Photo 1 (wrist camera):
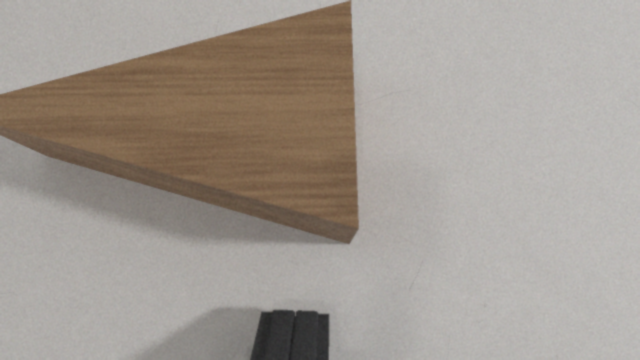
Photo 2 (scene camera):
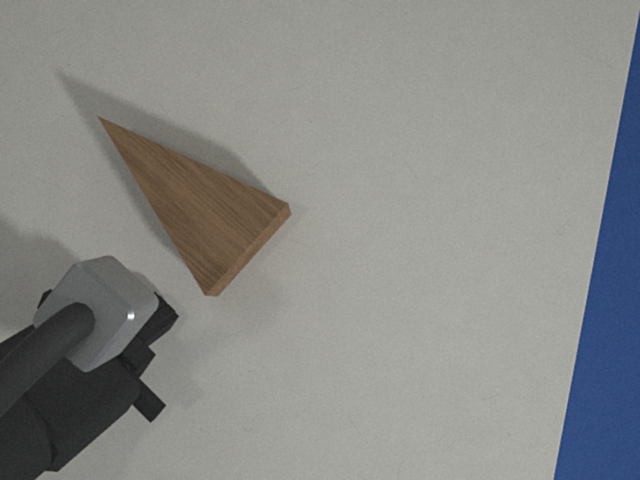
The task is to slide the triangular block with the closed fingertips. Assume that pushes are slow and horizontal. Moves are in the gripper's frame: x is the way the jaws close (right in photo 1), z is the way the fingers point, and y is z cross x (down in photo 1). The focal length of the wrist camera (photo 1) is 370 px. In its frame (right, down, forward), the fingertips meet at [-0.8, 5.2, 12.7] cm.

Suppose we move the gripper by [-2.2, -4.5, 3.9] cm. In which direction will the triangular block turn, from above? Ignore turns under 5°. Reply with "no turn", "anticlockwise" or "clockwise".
anticlockwise

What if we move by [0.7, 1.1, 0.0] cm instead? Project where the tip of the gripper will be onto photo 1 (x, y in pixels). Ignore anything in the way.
[315, 353]

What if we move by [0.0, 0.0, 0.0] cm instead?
[295, 332]

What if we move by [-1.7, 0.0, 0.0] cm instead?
[245, 329]
